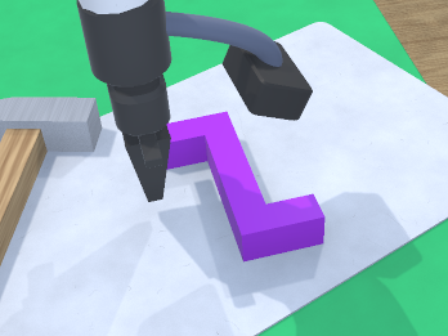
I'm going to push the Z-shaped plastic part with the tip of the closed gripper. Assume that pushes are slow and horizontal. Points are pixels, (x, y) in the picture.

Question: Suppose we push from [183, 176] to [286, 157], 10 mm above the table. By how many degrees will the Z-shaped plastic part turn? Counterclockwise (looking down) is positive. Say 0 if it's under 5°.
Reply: -41
